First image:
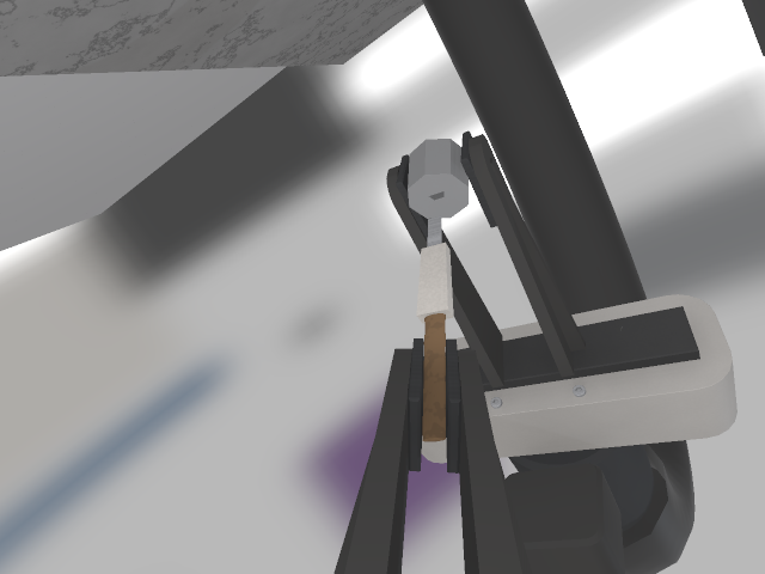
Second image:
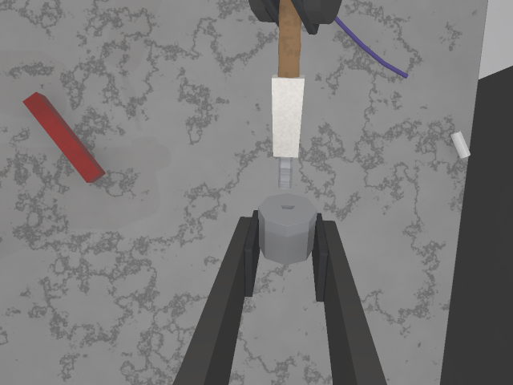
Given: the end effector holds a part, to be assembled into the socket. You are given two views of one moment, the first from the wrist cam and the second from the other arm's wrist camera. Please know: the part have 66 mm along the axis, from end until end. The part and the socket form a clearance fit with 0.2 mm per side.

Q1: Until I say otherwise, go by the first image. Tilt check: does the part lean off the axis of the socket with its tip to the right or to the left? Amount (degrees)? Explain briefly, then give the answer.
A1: Tip at (435, 219)
50 mm back along its center line: (434, 373)
If it were straight, that would be at (434, 373)
The difference has a component of 0.0 px to the left
At about 4.28 px/mm, that's 0.0 / 4.28 = 0.0 mm
Its rear end leans asin(0.0 / 50) = 0° that way
Answer: 0°
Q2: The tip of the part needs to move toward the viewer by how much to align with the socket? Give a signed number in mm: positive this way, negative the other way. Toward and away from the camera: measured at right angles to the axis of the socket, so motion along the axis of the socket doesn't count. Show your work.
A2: The first image: tip at (435, 219), socket at (437, 196)
The second image: tip at (284, 188), socket at (287, 207)
Let g be the gap along the axis, d the offset away from the first image's camera, and s the offset to the right in the first image
s ≈ -0.5 mm
In the first image it looks 6.6 mm out along the axis: 0.69 g + 0.72 d = 6.6
In the second image it looks 5.9 mm out along the axis: 0.83 g - 0.51 d - 0.22 s = 5.9
Solving: g = 7.9 mm, d = 1.6 mm
Answer: +1.6
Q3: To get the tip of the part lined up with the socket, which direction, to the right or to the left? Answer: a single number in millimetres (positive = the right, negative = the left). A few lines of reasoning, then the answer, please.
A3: Tip at (435, 219), socket at (437, 196)
Gap along the axis ≈ 7.9 mm
Pushed straight in, it lands at (436, 200)
Its miss has a component of 1.7 px to the left
Scale that way ≈ 3.35 px/mm
Offset = 1.7 / 3.35 = 0.5 mm
Answer: +0.5
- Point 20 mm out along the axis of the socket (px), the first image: (437, 246)
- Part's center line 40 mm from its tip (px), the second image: (289, 52)
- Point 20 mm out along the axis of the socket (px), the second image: (289, 151)
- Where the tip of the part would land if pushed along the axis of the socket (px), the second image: (284, 209)
